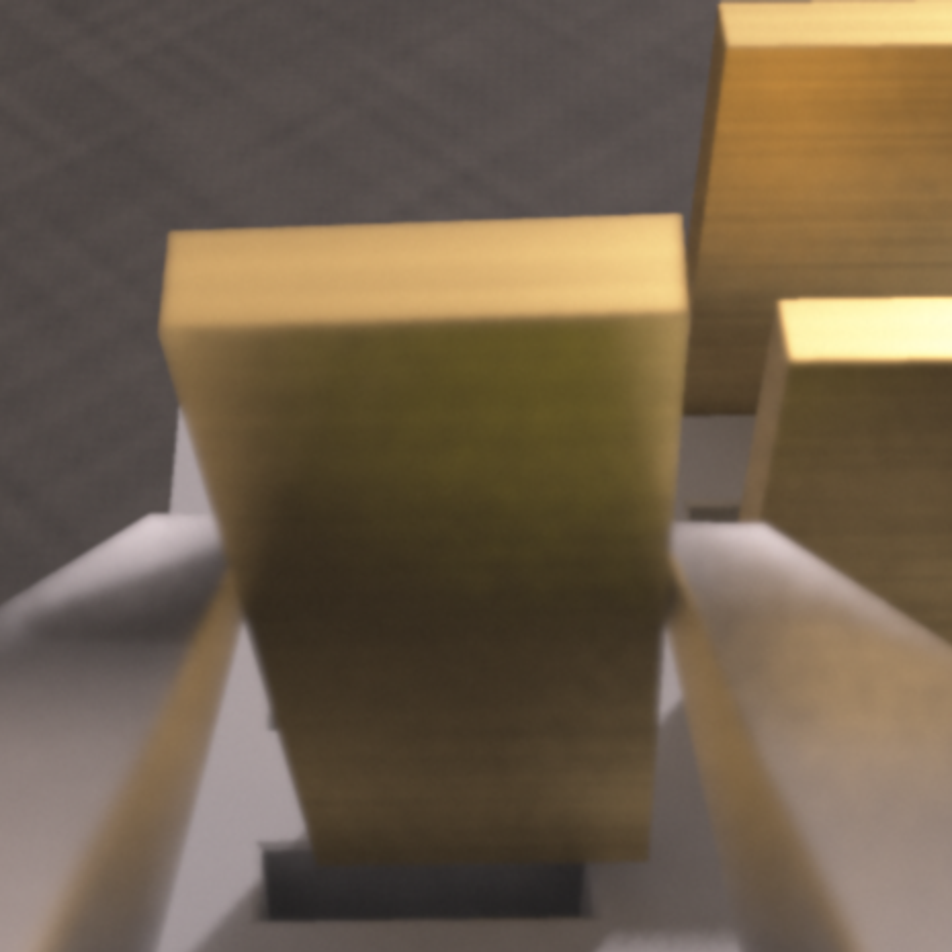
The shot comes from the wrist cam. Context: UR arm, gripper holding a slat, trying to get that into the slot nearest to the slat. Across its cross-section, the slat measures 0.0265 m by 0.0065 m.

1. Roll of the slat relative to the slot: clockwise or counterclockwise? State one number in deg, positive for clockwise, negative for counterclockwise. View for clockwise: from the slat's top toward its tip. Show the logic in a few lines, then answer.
Across its tip, its midline runs from (318, 829) to (646, 825)
Matched to the slot, that would run from (318, 835) to (646, 819)
So it's rolled about 2° clockwise
Answer: +2
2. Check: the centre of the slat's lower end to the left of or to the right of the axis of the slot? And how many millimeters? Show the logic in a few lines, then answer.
Tip at (481, 827), slot at (425, 880)
Gap along the axis ≈ 3.3 mm
Pushed straight in, it lands at (480, 850)
Its miss has a component of 54.8 px right
Scale that way ≈ 12.28 px/mm
Offset = 54.8 / 12.28 = 4.5 mm
Answer: 4.5 mm right
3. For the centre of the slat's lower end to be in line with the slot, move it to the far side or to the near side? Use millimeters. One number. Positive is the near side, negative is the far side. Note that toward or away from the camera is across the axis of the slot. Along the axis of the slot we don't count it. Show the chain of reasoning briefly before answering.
Tip at (481, 827), slot at (425, 880)
Gap along the axis ≈ 3.3 mm
Pushed straight in, it lands at (480, 850)
Its miss has a component of 31.4 px to the far side
Scale that way ≈ 10.34 px/mm
Offset = 31.4 / 10.34 = 3.0 mm
Answer: +3.0
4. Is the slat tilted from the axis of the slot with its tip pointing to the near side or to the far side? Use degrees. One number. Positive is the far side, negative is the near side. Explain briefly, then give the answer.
Tip at (481, 827)
50 mm back along its center line: (444, 482)
If it were straight, that would be at (499, 366)
The difference has a component of 105.7 px to the near side
At about 11.57 px/mm, that's 105.7 / 11.57 = 9.1 mm
Its top leans asin(9.1 / 50) = 10° that way, so its tip points to the far side
Answer: +10
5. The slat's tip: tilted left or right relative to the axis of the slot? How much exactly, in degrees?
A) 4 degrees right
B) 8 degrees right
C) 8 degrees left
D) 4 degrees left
A
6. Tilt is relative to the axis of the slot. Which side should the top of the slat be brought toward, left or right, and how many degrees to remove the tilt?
Right, 4°
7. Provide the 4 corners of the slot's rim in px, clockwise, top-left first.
(261, 846), (587, 842), (593, 914), (258, 918)
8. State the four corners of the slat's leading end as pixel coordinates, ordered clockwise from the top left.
(320, 792), (645, 788), (648, 863), (317, 866)
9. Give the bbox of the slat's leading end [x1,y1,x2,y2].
[317, 788, 648, 866]
